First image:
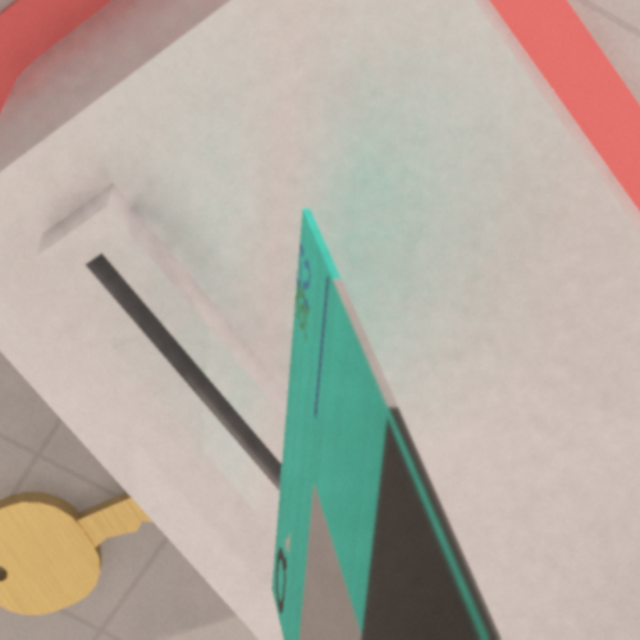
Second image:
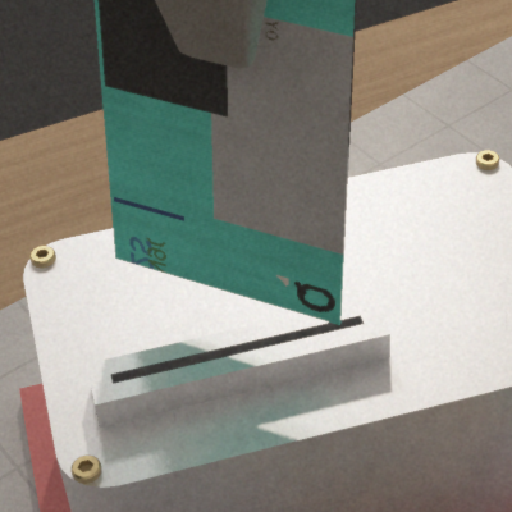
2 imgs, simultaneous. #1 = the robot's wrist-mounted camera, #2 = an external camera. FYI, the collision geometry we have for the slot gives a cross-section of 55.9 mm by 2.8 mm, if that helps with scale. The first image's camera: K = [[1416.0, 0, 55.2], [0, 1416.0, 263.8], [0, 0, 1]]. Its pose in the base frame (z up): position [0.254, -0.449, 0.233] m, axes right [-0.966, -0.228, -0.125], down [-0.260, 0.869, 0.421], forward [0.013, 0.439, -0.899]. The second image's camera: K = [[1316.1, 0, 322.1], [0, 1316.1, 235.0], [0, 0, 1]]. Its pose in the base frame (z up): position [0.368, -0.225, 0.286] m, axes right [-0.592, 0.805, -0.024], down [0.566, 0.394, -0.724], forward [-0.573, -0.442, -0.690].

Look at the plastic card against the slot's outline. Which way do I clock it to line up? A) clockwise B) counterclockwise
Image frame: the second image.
B

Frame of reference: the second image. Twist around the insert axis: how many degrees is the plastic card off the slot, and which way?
40°, clockwise

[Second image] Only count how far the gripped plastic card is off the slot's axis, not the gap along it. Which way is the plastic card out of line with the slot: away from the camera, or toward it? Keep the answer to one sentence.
It is out of line away from the camera.

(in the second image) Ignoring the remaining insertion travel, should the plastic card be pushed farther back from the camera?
No.

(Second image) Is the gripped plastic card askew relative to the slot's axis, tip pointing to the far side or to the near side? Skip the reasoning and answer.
Near side

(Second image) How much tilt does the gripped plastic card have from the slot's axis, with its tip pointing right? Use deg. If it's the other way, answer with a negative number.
-4

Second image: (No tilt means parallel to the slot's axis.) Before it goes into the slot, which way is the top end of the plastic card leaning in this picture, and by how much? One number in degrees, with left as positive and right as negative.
-4°
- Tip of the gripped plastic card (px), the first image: [289, 410]
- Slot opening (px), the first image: [226, 414]
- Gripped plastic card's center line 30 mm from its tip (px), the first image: [335, 559]
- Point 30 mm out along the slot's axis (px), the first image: [222, 553]
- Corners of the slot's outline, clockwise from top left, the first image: [84, 264], [101, 252], [359, 554], [341, 564]
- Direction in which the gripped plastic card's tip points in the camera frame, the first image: [-0.01, -0.42, 0.91]
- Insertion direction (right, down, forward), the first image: [0.12, -0.42, 0.90]
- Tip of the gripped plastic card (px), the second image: [225, 290]
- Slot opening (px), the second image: [239, 348]
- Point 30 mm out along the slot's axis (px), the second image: [229, 249]
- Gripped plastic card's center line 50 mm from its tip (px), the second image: [221, 89]
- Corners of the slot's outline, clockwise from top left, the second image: [110, 374], [360, 315], [364, 324], [112, 383]
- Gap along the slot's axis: 8.5 mm
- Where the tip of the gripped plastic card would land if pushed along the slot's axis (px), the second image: [228, 317]
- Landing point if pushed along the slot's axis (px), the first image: [287, 376]
